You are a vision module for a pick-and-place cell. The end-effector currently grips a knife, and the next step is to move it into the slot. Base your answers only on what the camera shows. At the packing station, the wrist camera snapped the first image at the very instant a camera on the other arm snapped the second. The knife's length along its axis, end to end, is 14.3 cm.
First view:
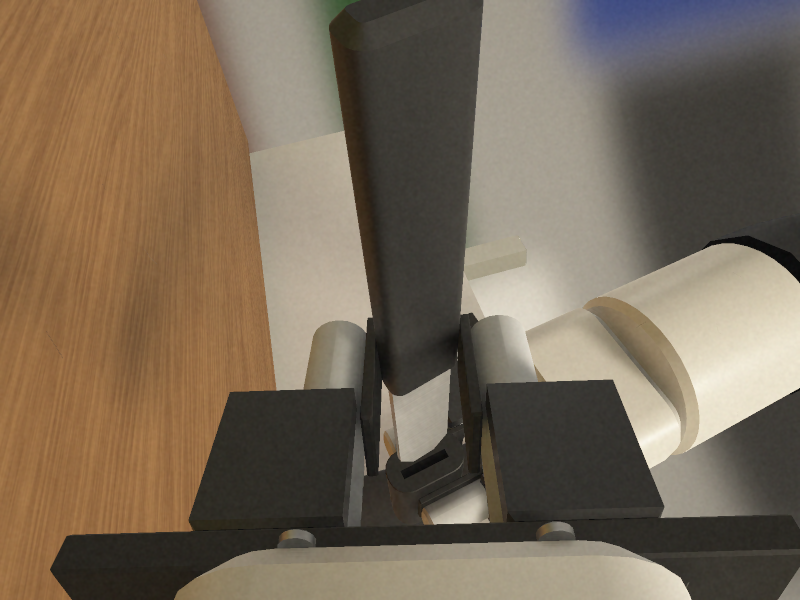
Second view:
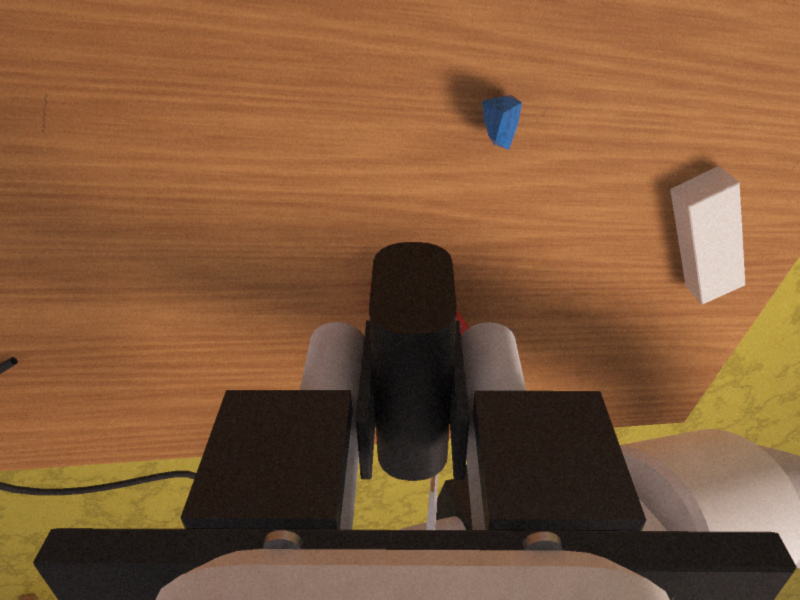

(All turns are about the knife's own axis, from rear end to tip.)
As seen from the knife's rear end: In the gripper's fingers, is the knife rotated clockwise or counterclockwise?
Counterclockwise
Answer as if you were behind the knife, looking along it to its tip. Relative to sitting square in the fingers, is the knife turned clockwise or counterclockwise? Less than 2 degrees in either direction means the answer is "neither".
Counterclockwise
